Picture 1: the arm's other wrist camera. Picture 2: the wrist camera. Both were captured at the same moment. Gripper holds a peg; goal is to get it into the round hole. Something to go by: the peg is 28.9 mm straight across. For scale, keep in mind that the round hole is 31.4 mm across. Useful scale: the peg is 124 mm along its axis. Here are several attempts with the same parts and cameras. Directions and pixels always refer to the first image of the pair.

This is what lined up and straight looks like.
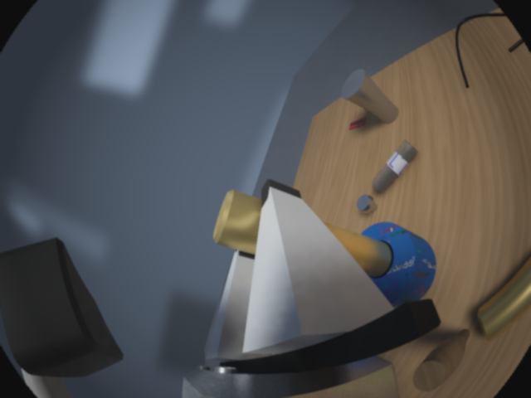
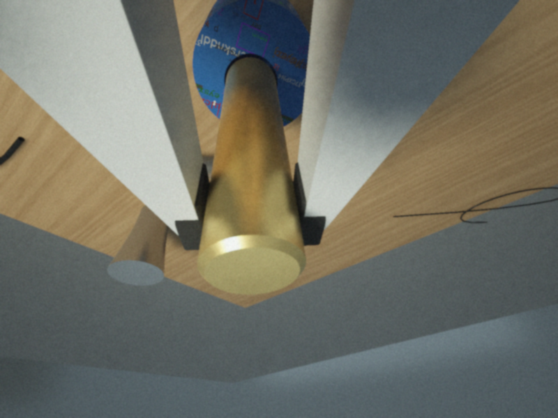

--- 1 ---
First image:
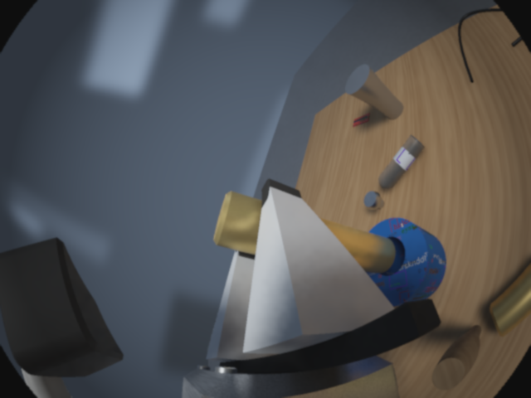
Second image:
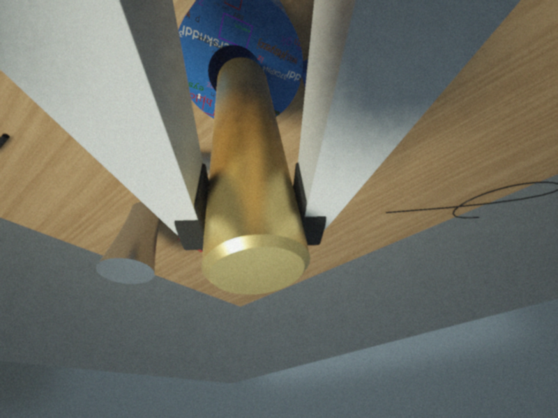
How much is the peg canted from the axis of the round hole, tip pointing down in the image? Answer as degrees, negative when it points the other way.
-2
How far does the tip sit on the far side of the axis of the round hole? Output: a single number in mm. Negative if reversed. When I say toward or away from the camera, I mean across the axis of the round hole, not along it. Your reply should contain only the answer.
+5
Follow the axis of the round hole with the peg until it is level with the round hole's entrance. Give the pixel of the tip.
(383, 255)
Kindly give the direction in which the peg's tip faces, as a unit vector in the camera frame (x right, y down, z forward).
[0.93, 0.28, 0.25]

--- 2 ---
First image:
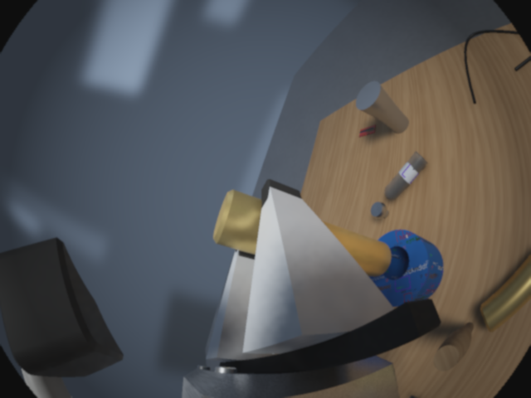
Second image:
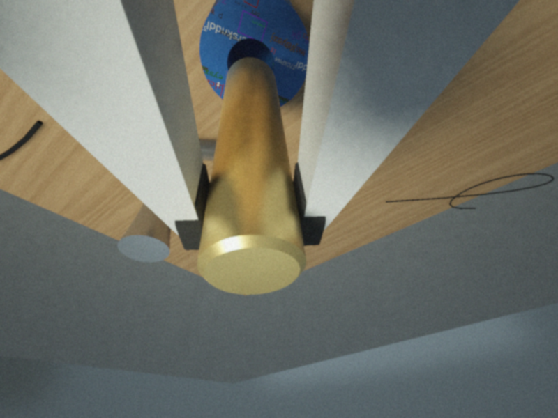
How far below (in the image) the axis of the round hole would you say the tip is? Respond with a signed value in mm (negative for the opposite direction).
0
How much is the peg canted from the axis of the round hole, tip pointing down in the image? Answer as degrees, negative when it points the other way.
0
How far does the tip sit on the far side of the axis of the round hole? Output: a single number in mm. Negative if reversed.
0
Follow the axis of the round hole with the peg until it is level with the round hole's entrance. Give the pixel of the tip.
(394, 262)
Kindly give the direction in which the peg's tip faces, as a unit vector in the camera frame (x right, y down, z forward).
[0.91, 0.32, 0.27]
